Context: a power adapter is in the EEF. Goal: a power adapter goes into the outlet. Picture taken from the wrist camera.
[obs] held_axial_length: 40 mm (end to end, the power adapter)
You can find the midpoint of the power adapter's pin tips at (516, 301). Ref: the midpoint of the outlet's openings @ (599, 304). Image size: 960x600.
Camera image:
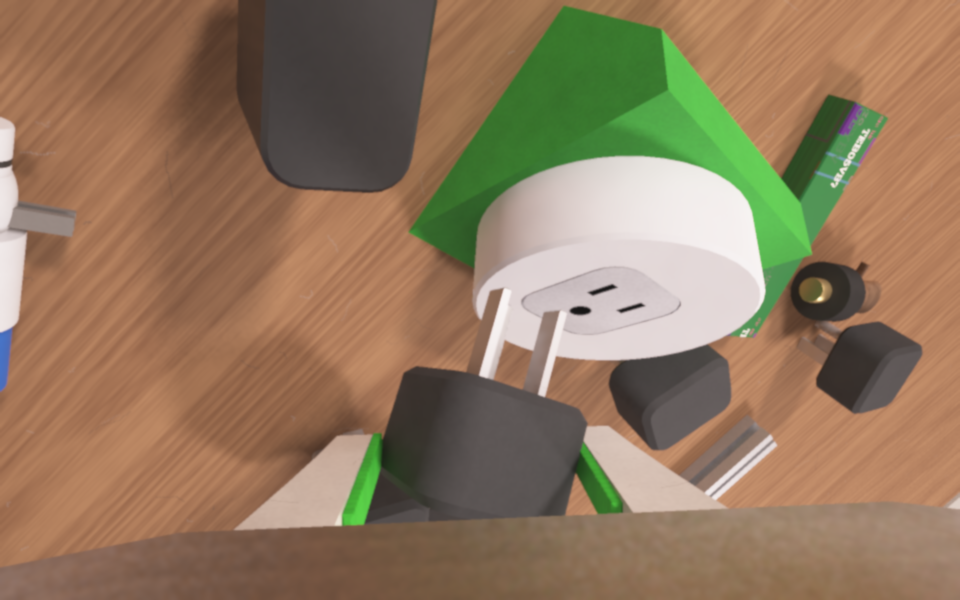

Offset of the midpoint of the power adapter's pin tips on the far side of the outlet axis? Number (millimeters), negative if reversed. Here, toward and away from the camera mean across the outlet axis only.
-29.8
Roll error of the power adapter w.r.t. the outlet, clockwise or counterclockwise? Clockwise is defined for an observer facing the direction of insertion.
counterclockwise
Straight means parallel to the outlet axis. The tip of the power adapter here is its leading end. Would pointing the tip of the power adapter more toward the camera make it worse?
Yes
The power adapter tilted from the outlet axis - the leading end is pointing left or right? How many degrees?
right, 14°
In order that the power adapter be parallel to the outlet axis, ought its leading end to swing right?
no
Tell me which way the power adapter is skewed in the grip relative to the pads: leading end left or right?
right
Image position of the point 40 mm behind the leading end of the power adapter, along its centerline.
(459, 501)
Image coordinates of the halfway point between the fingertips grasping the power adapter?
(474, 442)
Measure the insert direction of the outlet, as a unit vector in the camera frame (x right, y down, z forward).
[0.06, -0.89, 0.45]
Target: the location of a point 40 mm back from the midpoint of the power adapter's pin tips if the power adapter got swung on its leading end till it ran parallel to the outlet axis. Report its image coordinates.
(508, 510)
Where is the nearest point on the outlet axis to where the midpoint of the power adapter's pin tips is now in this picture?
(601, 355)
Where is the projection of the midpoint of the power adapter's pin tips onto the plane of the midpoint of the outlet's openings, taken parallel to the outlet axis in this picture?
(518, 243)
